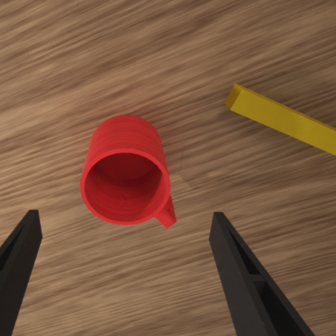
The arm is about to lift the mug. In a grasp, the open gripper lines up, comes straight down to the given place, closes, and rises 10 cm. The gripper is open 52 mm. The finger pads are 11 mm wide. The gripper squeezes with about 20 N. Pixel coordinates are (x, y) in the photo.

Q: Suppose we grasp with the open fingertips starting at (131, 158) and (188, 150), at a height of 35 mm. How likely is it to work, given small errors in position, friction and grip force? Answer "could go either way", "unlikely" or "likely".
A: likely
